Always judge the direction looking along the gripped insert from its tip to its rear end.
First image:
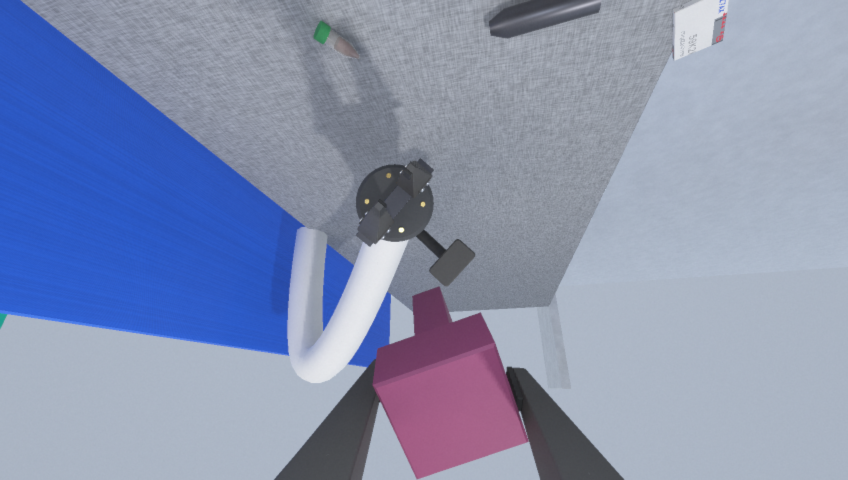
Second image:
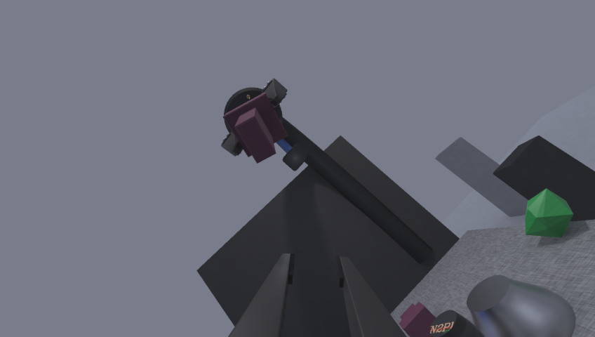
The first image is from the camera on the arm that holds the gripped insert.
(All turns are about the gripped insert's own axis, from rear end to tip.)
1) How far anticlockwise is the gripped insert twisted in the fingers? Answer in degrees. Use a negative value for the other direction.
-22

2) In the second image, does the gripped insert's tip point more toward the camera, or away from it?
toward

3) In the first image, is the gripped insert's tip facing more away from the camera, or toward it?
away
